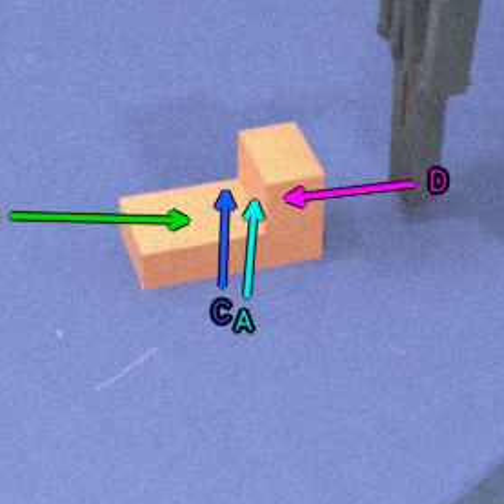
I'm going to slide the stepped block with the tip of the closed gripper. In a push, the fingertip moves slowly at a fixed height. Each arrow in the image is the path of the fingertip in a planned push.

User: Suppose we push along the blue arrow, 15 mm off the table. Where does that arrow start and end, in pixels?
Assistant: From (222, 285) to (225, 192)

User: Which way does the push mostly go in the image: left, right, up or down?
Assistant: up

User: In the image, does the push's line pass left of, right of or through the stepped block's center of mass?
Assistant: Left of it

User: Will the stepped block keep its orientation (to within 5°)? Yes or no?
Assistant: No
